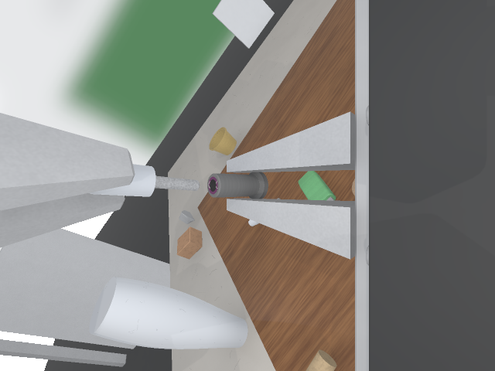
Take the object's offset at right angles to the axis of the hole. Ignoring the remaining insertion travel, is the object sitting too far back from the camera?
Yes.

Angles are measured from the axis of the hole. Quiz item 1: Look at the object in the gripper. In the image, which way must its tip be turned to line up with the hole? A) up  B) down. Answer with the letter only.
A

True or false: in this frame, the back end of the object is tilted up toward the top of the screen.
True

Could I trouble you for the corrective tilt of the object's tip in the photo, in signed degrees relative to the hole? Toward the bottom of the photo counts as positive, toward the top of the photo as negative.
-4°
